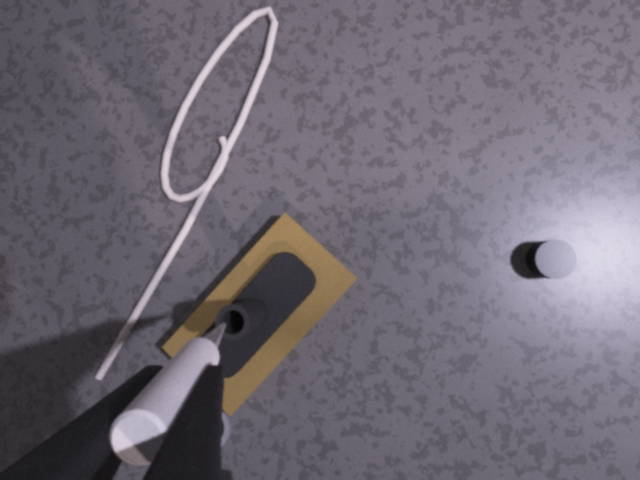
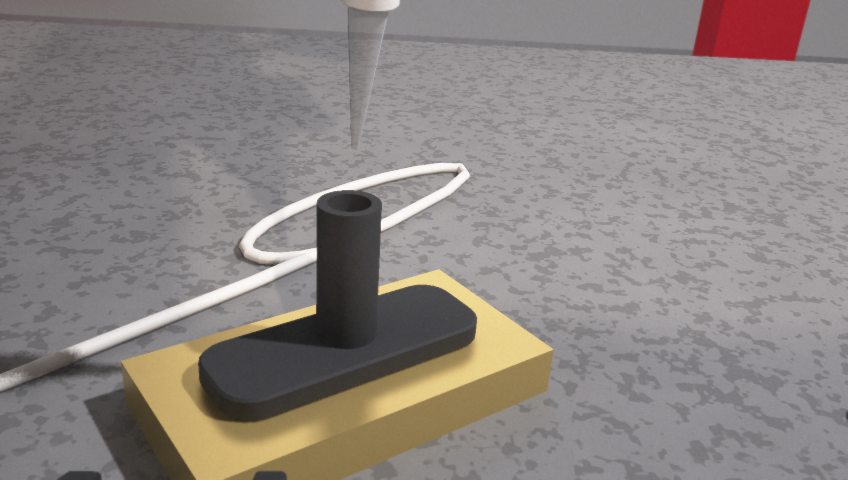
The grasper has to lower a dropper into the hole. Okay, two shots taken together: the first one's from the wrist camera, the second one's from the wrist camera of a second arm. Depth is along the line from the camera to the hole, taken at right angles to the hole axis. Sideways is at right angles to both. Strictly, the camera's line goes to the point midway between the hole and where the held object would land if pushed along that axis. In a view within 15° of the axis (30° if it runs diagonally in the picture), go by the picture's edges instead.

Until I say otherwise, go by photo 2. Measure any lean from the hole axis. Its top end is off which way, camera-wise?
Toward the camera.
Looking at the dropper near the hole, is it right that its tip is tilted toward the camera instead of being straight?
No
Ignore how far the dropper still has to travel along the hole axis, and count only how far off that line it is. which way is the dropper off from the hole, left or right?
right
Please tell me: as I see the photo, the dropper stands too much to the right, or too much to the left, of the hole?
Too much to the right
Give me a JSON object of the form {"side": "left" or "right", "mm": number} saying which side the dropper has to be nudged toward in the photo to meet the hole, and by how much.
{"side": "left", "mm": 1.1}
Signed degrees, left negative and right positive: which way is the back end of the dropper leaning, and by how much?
+3°
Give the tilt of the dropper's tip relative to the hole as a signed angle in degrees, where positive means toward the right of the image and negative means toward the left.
-3°
